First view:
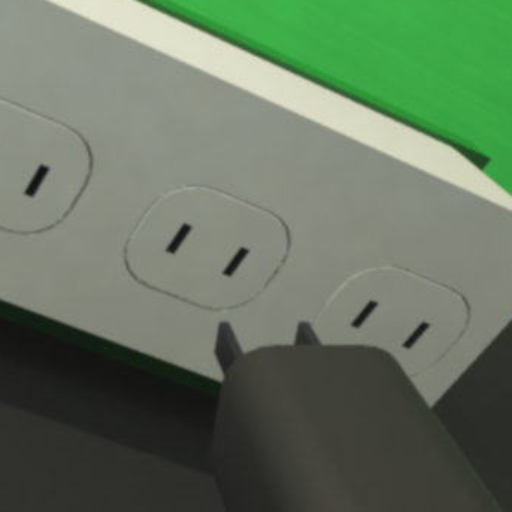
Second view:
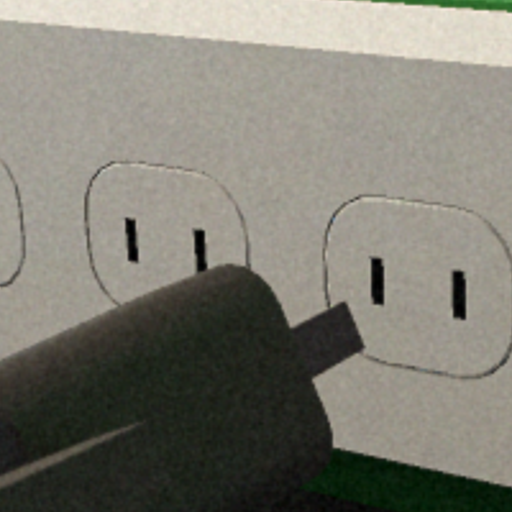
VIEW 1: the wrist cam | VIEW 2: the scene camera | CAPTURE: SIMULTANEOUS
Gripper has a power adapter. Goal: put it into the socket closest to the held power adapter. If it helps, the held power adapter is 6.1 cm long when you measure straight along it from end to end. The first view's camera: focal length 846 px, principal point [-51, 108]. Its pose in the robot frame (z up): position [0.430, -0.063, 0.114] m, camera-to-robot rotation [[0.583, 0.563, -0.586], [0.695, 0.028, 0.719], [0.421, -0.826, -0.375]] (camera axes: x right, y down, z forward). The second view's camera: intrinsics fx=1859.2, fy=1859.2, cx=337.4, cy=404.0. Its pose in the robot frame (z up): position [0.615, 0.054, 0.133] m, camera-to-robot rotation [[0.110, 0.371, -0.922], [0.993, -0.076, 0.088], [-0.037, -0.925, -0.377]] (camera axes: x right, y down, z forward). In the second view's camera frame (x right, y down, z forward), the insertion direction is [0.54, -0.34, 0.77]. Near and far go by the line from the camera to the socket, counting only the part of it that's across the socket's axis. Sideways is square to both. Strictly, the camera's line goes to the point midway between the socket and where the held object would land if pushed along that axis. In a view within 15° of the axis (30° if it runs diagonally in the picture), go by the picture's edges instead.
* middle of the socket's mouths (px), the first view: [207, 250]
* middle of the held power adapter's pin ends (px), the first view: [259, 335]
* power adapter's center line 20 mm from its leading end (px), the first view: [307, 429]
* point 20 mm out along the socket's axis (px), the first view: [242, 318]
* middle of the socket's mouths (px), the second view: [417, 288]
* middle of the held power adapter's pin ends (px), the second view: [314, 338]
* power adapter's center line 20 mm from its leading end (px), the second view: [216, 391]
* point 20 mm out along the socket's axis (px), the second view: [336, 333]
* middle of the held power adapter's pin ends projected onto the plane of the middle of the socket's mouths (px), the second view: [420, 279]
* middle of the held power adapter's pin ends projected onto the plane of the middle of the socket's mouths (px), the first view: [213, 246]
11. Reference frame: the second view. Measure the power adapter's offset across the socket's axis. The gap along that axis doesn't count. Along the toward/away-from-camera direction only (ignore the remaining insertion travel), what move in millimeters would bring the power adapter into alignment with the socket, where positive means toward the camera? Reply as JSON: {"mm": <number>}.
{"mm": -1.0}
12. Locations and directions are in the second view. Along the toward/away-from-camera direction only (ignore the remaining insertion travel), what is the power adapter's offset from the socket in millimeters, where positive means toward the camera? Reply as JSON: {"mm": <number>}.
{"mm": 1.0}
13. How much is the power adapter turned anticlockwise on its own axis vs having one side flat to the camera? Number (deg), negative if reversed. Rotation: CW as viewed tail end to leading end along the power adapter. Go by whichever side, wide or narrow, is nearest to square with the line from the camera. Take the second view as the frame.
-7
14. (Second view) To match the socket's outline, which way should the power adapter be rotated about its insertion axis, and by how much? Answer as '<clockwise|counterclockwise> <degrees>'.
clockwise 25
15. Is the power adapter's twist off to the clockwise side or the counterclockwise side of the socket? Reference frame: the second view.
counterclockwise
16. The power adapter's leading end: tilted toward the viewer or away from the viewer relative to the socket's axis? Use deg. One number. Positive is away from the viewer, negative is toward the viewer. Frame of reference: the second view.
-1
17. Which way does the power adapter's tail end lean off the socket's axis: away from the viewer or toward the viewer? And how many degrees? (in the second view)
1 deg away
